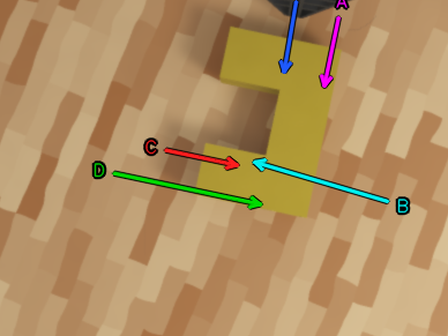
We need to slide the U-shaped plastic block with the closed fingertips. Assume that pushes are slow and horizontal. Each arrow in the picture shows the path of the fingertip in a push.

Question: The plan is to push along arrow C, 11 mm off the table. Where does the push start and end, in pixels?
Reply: From (166, 150) to (236, 165)

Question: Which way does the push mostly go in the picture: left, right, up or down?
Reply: right

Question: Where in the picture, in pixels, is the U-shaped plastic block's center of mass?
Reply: (274, 125)

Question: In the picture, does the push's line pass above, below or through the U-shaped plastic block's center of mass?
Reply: Below it

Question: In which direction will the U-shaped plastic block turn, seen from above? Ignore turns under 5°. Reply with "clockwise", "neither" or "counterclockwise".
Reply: counterclockwise
